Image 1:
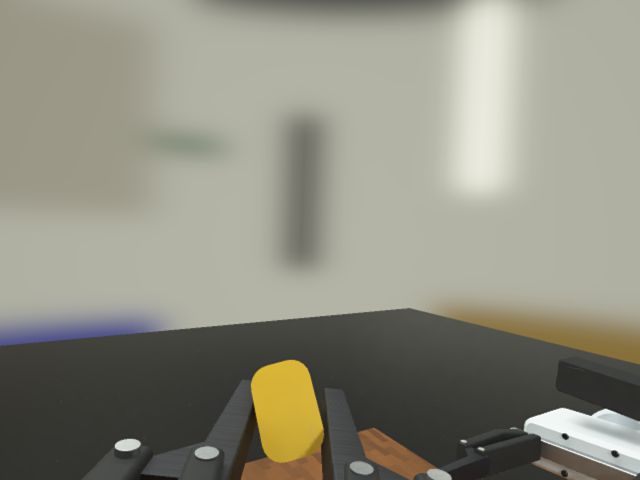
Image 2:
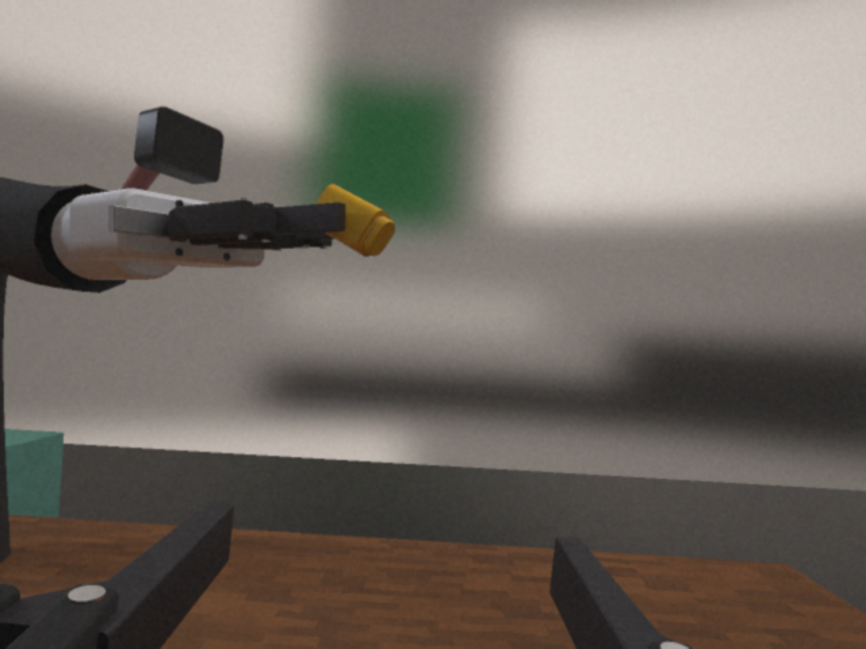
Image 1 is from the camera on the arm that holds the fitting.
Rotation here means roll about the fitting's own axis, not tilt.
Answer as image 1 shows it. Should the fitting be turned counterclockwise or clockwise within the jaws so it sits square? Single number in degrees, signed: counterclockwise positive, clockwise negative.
-20.1

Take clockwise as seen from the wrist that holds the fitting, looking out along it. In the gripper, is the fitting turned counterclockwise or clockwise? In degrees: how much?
counterclockwise, 20.1°

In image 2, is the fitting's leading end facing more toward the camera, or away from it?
toward

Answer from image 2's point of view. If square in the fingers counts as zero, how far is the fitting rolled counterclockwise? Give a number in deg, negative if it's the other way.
-20.1

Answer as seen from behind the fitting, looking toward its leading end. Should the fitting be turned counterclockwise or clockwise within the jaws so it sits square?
clockwise

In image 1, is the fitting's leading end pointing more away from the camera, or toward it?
away
